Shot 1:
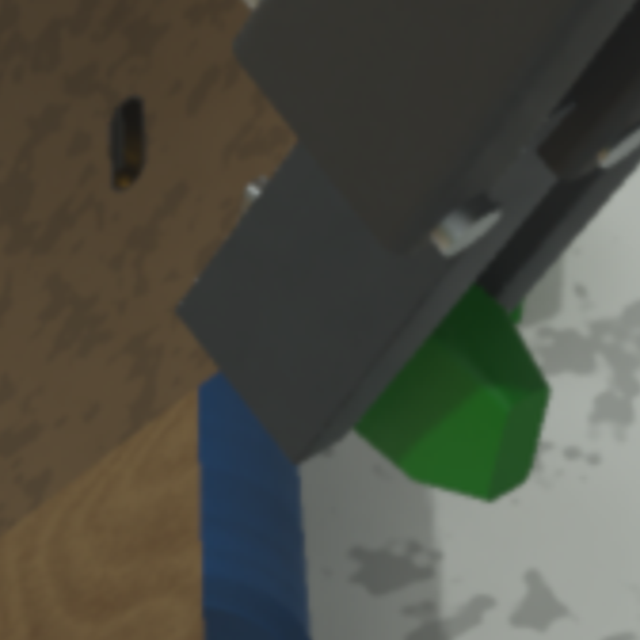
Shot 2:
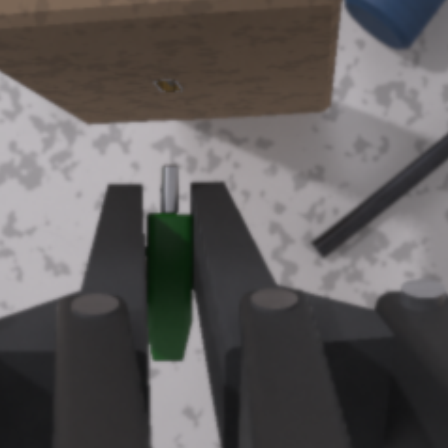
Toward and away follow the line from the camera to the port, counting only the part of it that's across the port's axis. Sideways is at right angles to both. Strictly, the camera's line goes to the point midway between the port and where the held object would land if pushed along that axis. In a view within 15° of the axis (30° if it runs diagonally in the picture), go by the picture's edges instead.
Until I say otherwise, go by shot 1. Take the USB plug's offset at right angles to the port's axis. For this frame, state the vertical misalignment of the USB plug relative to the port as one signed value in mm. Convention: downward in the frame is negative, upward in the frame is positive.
+0.6 mm

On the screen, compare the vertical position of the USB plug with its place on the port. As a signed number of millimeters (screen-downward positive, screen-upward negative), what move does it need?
+0.6 mm

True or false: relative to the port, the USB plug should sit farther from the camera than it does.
True

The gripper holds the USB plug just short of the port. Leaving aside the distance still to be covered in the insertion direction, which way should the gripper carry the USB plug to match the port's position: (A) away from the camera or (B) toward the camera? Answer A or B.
A

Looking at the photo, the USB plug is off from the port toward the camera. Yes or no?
Yes

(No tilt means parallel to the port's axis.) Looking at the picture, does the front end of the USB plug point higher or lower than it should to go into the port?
higher

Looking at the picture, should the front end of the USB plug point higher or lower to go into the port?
lower

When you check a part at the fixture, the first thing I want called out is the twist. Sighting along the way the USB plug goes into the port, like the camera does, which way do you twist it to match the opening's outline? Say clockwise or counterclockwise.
counterclockwise

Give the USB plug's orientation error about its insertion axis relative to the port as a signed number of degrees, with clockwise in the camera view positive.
11°
